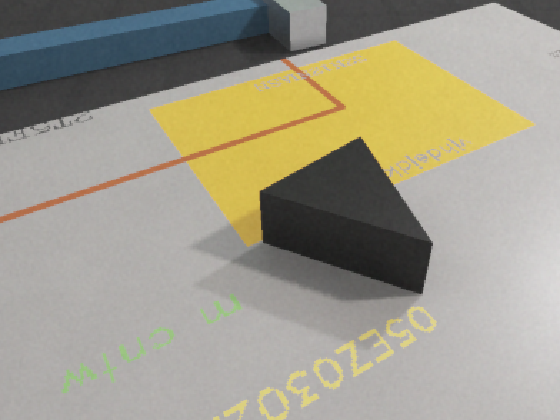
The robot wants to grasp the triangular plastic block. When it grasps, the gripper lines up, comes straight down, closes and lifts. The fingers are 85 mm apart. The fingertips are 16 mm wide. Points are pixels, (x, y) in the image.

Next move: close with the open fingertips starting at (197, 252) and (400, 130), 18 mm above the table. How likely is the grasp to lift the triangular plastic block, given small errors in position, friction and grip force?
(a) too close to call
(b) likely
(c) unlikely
b
